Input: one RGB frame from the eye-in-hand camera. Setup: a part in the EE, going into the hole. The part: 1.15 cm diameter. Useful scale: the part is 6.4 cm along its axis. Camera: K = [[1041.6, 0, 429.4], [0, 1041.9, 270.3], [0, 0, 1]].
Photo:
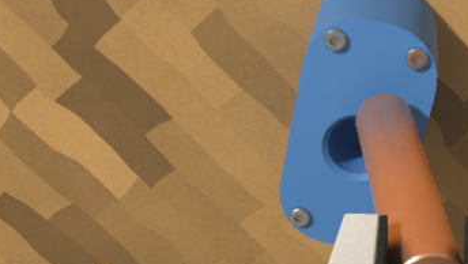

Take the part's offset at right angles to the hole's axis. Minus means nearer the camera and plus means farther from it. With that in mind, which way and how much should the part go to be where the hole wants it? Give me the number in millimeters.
+9.3 mm

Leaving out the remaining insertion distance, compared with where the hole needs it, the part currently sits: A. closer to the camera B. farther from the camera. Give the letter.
A

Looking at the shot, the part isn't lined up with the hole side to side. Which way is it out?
Right

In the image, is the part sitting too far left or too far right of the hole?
Right

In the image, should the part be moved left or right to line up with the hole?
Left

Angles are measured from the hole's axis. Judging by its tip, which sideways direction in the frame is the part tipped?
Left

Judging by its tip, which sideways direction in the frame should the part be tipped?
Right
